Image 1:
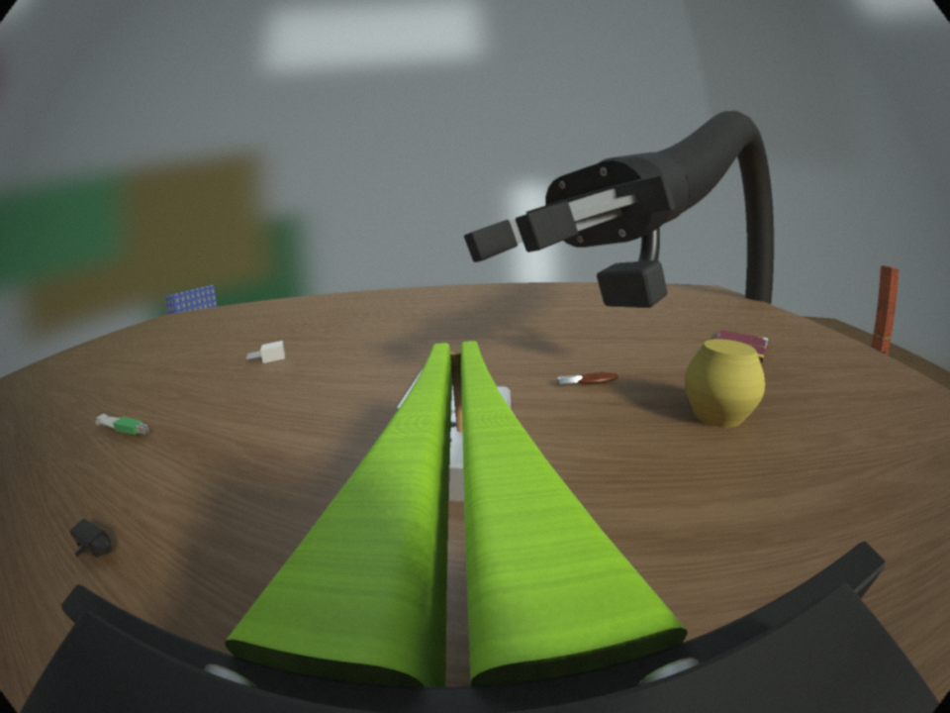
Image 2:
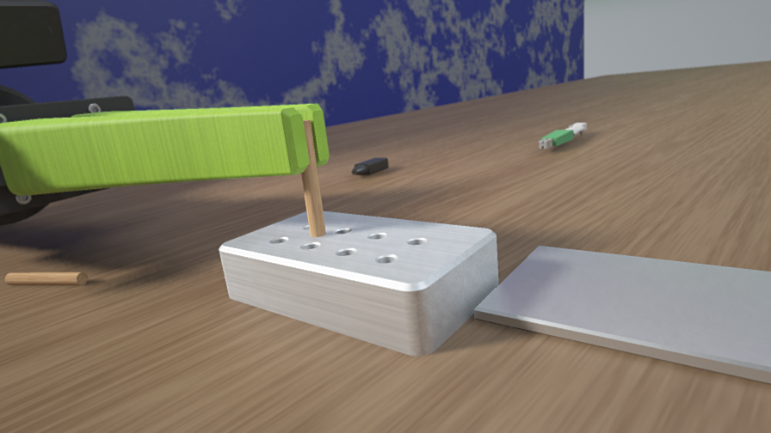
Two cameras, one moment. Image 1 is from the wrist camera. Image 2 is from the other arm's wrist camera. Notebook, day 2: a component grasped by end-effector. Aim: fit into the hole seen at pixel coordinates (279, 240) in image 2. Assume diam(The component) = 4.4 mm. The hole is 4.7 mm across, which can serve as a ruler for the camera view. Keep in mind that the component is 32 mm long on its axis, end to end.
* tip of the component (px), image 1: x=462, y=429
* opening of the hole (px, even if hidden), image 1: x=478, y=440
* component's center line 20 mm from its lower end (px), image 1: x=458, y=382
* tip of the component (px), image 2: x=318, y=234
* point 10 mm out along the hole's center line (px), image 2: x=272, y=206
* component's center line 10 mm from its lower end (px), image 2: x=313, y=200
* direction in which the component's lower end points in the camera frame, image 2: [0.10, 0.96, 0.28]
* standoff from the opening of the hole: 0 mm
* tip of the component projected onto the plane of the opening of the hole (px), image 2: x=318, y=235
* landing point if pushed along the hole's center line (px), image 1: x=462, y=429

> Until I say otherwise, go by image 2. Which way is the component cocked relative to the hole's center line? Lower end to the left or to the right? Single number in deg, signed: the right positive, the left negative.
-1

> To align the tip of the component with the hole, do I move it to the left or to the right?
left
